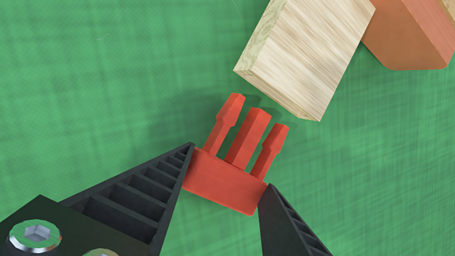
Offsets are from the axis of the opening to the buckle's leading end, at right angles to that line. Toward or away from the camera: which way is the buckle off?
Away from the camera
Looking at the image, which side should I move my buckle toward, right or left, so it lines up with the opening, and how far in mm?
Right, 3 mm
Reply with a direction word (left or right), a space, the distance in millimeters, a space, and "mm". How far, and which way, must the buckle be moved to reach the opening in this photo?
right 3 mm
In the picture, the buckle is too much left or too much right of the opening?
Too much left
